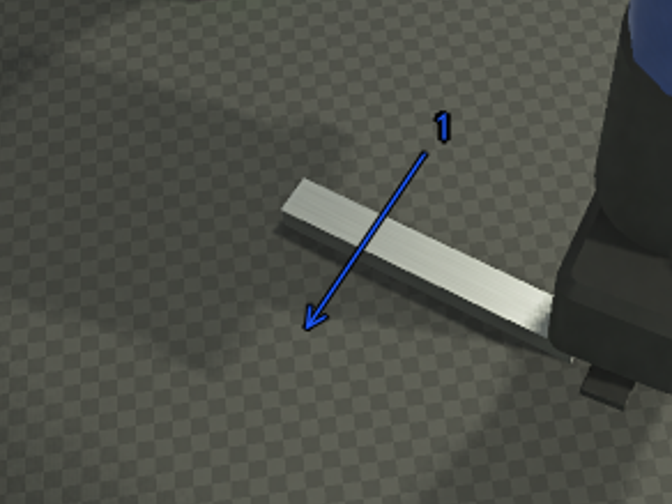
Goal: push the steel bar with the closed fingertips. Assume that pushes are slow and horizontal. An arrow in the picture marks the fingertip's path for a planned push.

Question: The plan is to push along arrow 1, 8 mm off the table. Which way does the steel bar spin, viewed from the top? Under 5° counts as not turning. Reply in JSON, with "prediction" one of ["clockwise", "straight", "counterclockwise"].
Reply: {"prediction": "counterclockwise"}
